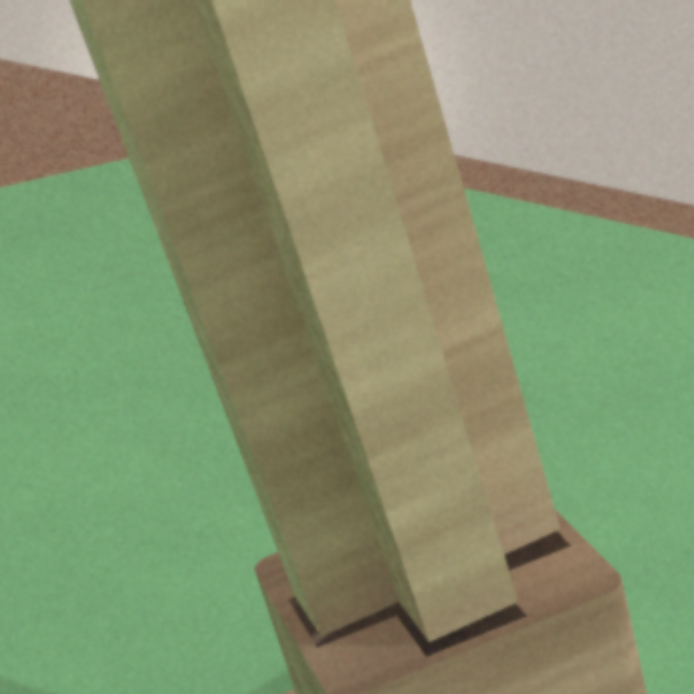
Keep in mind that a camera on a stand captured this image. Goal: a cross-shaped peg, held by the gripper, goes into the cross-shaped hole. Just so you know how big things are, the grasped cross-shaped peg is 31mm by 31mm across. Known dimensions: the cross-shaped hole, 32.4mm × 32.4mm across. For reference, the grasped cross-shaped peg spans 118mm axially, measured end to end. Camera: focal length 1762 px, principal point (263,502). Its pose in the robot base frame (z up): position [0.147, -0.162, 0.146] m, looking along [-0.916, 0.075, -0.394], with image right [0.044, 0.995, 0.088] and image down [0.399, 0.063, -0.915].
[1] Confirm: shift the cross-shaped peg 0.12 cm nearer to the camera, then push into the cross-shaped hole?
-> No. Tilt the cross-shaped peg's tail end 2.3 degrees to the right, pivoting on its tip. Then make that move, and slide it straight in.
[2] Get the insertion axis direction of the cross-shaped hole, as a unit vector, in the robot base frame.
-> [-0.08, 0.36, -0.93]
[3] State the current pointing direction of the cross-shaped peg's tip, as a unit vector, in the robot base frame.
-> [-0.09, 0.40, -0.91]
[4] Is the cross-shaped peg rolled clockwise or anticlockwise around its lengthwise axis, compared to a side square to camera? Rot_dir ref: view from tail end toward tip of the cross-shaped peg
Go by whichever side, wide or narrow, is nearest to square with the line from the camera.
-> anticlockwise
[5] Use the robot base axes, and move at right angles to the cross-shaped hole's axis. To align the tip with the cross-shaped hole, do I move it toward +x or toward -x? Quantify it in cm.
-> +x, 0.12 cm
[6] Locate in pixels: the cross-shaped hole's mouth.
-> (427,573)
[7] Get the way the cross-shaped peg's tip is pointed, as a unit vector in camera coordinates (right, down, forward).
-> [0.31, 0.82, 0.47]
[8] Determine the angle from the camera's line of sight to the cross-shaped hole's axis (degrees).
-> 58.5 degrees
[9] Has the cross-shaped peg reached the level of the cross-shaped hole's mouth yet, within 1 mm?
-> yes
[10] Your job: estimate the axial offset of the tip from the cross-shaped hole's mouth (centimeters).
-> 0.08 cm
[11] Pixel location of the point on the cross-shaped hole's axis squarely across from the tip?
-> (425,567)
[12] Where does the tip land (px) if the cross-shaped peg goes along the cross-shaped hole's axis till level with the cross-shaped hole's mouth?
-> (426,567)
